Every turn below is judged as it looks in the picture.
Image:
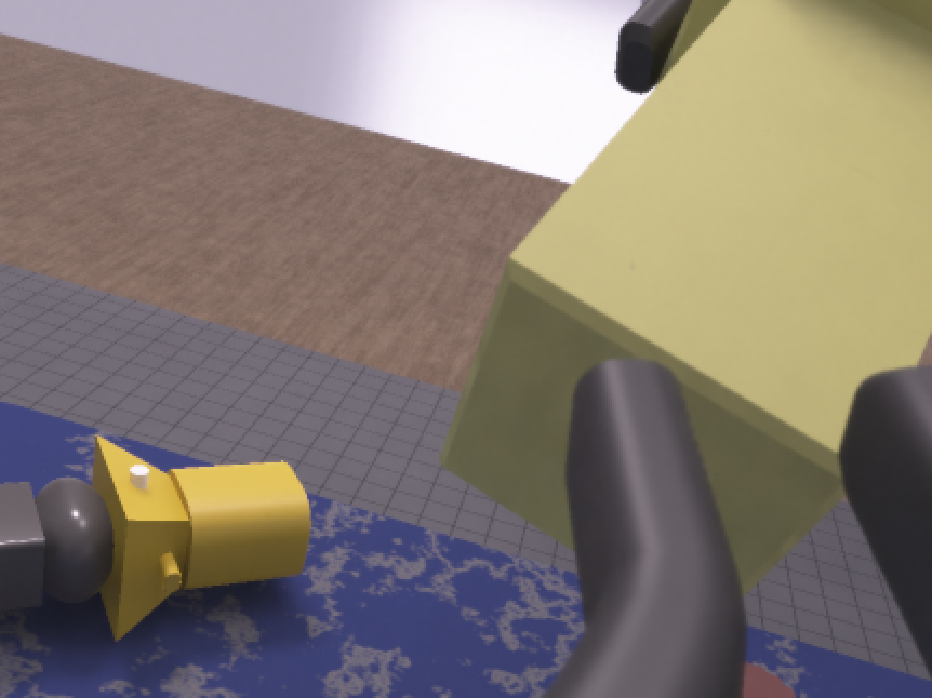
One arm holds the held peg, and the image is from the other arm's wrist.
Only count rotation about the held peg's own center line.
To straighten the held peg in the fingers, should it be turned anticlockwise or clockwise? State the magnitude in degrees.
13 degrees anticlockwise

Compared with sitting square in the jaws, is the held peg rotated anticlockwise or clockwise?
Clockwise
